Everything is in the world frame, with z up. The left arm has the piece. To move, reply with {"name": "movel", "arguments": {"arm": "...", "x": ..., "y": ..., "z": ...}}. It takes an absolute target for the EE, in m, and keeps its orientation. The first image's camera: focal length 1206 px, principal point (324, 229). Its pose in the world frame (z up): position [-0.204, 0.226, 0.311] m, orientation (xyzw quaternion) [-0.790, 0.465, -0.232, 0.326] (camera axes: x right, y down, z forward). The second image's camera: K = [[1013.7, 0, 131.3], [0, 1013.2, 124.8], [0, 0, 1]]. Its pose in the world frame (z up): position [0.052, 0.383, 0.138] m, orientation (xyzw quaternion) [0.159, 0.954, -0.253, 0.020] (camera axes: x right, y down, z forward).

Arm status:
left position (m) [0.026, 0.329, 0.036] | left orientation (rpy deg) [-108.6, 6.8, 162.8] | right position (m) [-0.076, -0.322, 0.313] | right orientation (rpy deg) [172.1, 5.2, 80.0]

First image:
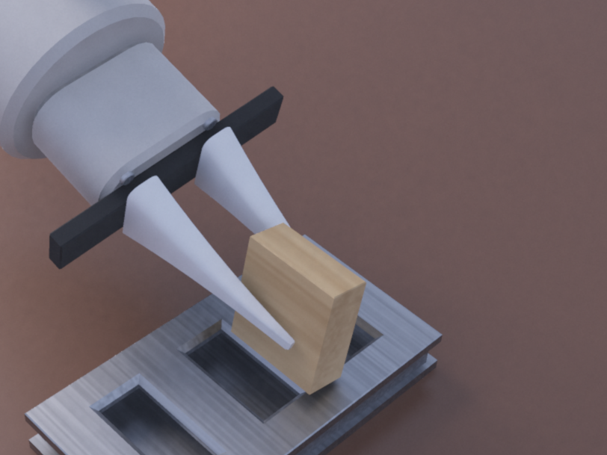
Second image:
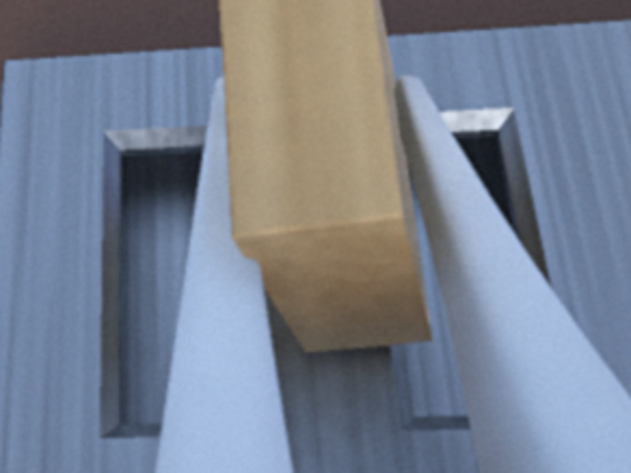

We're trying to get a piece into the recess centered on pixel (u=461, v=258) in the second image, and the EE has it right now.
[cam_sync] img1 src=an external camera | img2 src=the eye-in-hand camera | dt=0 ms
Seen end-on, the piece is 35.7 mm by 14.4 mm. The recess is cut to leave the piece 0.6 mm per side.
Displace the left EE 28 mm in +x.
{"name": "movel", "arguments": {"arm": "left", "x": 0.054, "y": 0.329, "z": 0.036}}

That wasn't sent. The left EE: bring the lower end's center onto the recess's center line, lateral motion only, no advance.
{"name": "movel", "arguments": {"arm": "left", "x": 0.016, "y": 0.339, "z": 0.036}}
